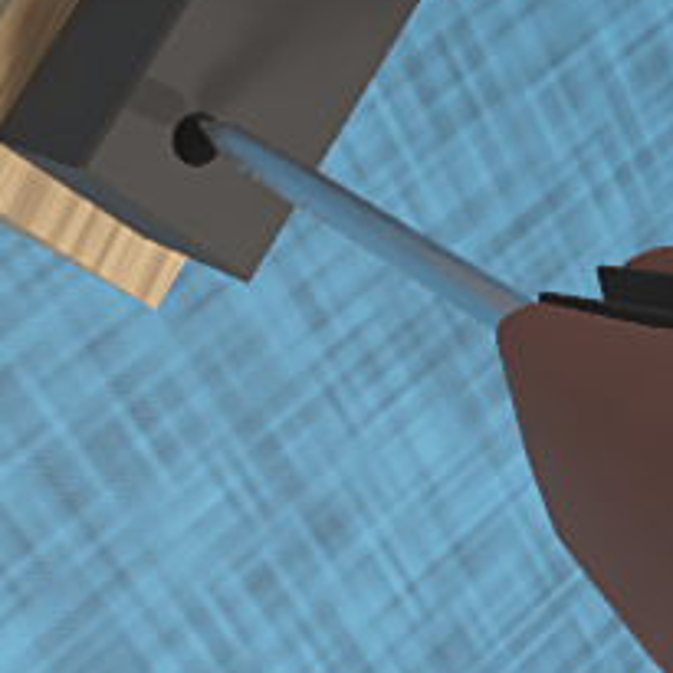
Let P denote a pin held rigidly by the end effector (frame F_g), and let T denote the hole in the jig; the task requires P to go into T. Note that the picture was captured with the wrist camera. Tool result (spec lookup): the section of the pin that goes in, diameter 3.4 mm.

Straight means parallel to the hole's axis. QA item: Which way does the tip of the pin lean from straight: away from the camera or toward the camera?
The tip leans 15° toward the camera.

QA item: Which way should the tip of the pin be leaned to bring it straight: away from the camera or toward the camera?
The tip should be leaned 15° away from the camera.

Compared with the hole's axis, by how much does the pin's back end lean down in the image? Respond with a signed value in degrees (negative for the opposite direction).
12

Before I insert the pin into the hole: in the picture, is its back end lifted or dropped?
Dropped

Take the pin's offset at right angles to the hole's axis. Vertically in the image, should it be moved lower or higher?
Lower

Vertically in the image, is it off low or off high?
High

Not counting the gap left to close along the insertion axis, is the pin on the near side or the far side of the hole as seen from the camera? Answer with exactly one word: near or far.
near

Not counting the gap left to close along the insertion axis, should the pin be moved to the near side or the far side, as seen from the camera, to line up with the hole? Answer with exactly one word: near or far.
far

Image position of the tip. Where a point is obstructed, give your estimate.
(201, 122)

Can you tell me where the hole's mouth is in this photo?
(197, 139)

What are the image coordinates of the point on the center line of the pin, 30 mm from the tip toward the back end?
(432, 265)

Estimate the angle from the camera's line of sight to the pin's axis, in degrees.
43°

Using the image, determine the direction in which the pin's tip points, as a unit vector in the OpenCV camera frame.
[-0.56, -0.41, 0.72]

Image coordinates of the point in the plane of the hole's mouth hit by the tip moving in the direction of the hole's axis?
(192, 120)
